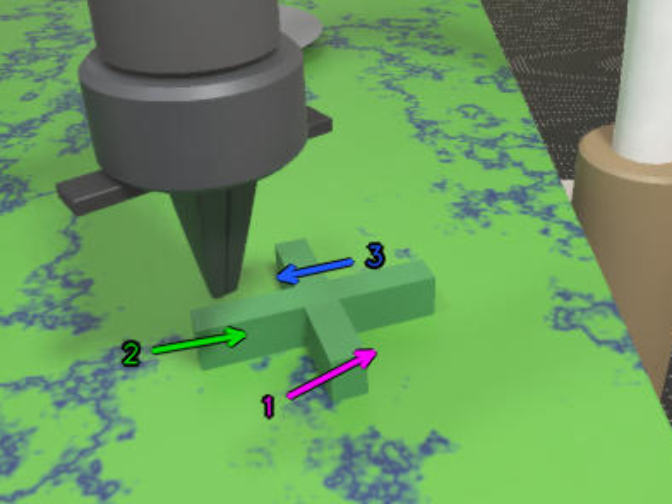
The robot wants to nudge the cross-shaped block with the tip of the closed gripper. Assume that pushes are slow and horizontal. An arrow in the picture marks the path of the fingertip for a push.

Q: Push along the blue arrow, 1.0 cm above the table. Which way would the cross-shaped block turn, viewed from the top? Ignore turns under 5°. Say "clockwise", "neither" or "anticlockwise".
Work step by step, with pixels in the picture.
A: The push goes from [350, 261] to [280, 277].
In the picture, it goes mostly left.
The center of mass is at [317, 312].
The push's line passes above the center of mass.
Pushing left, above the center of mass, turns it counterclockwise.
Answer: anticlockwise
